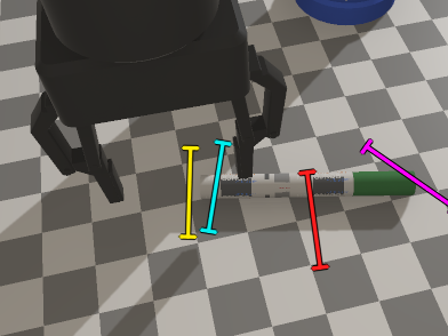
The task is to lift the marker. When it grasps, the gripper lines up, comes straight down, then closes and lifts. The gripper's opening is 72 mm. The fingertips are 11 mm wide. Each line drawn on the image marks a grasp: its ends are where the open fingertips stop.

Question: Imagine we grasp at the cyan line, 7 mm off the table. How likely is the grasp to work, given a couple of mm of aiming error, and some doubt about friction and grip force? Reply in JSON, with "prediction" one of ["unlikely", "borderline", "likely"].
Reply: {"prediction": "likely"}
